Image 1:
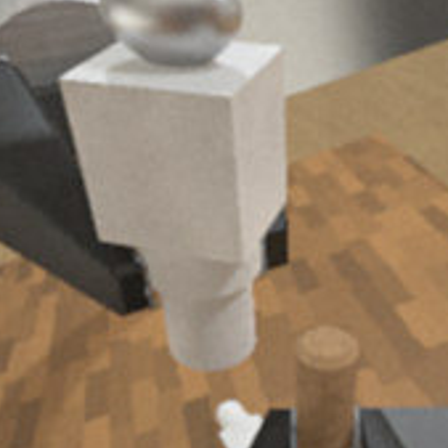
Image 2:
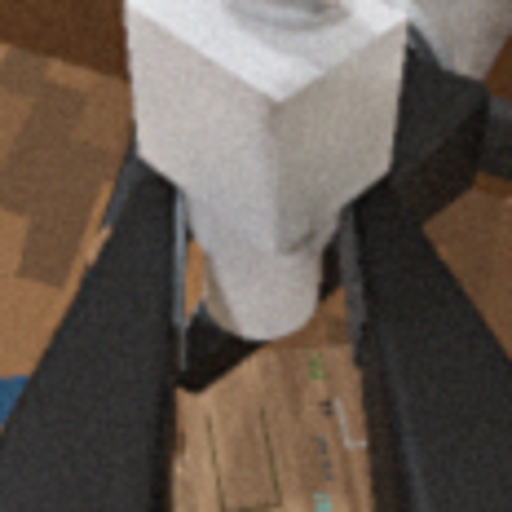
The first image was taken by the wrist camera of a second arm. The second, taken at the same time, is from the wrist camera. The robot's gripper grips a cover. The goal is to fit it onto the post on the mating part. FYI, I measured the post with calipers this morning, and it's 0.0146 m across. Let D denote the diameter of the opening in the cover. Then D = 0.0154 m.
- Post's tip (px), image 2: (128, 244)
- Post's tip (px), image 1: (327, 341)
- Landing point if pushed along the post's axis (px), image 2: (260, 295)
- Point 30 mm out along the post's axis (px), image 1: (331, 222)

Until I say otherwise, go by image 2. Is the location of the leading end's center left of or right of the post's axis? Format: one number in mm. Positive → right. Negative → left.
22.1

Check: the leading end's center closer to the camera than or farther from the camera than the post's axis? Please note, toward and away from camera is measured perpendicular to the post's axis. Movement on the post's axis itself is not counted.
Closer

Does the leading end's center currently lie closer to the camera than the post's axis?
Yes
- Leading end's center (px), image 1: (213, 342)
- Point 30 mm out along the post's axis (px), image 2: (114, 118)
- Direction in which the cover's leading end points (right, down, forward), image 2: [0.02, 0.74, 0.68]
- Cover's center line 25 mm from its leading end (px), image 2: (262, 189)
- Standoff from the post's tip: 0.6 mm
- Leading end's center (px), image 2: (260, 293)
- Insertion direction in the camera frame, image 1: [0.01, 0.73, 0.69]
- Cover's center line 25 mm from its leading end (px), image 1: (200, 245)
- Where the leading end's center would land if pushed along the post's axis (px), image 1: (213, 345)

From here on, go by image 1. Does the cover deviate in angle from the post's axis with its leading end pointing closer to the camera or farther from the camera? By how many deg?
0°
